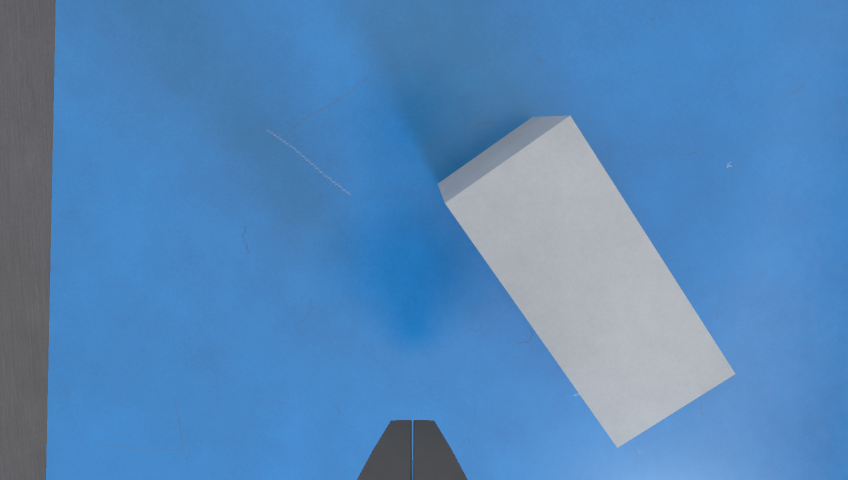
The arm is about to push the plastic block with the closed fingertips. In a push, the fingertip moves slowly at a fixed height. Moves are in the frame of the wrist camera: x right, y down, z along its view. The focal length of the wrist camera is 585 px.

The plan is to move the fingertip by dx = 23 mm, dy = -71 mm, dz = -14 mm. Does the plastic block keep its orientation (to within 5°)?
No.

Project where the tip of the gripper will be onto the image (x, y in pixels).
(498, 172)
